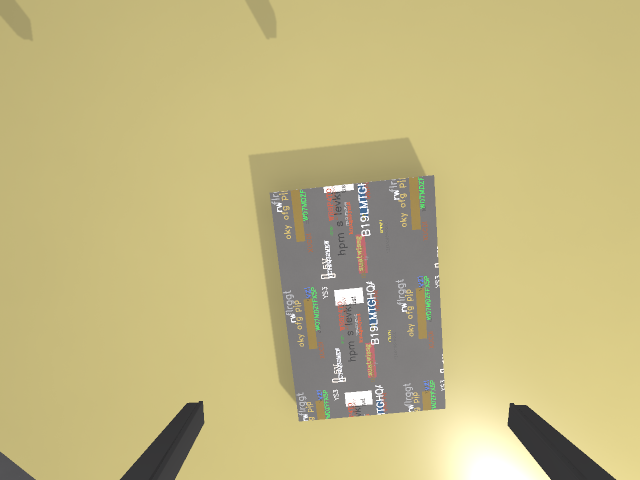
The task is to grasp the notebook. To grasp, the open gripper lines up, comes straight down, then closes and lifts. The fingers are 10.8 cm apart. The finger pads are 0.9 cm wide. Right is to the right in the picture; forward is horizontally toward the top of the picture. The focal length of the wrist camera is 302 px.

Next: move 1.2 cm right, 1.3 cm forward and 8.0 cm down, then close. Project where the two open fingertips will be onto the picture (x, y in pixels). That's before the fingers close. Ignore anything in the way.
(273, 300) and (450, 301)

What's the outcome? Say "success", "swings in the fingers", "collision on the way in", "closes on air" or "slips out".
success

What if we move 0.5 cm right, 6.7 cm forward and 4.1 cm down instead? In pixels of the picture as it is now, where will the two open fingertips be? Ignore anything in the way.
(242, 215) and (478, 216)

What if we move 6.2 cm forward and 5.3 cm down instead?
(238, 225) and (454, 225)
